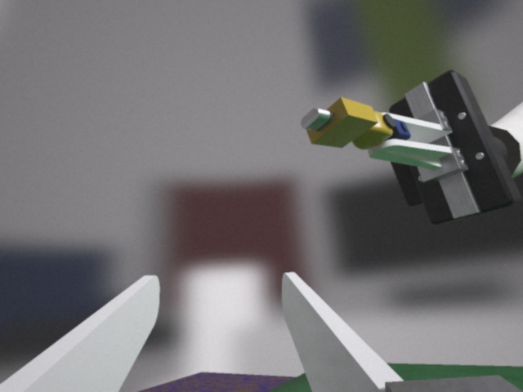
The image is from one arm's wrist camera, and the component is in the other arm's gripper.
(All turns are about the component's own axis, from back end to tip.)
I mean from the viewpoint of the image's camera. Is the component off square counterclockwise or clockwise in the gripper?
Counterclockwise

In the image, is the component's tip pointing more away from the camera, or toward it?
Toward
